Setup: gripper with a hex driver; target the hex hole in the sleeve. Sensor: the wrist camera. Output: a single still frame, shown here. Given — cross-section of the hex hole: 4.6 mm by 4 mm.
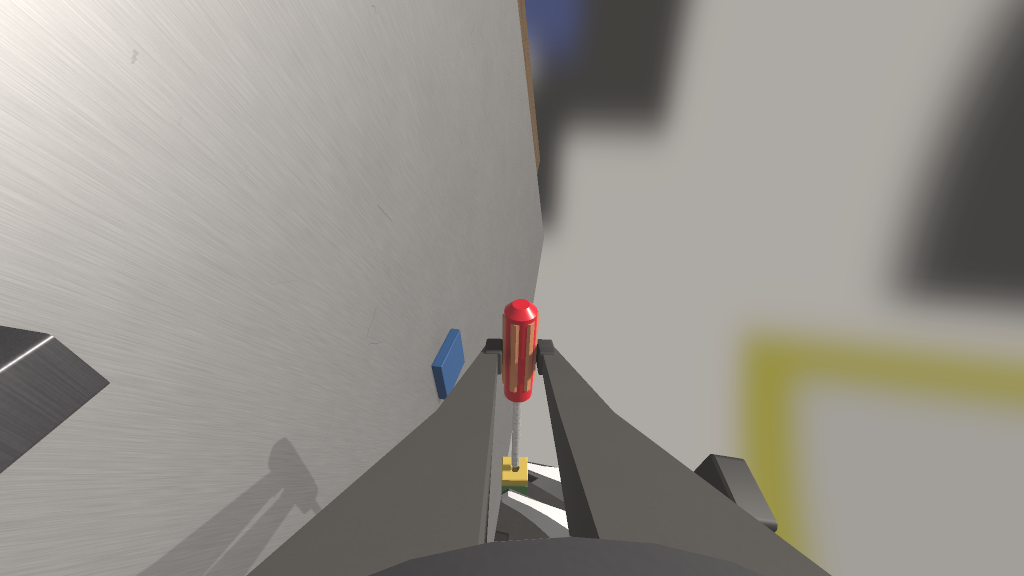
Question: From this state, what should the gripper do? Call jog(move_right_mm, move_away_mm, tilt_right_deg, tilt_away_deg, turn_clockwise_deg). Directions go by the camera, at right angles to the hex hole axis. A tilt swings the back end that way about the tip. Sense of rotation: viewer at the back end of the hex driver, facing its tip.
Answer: jog(-0.1, -0.1, 0, 0, 0)
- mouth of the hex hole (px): (514, 467)
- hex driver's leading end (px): (515, 464)
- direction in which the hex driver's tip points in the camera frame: [-0.02, 0.82, 0.57]
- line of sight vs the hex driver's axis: 30.1°
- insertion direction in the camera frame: [-0.02, 0.82, 0.57]
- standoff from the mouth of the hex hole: 2.7 mm
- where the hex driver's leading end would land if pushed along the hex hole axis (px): (514, 467)
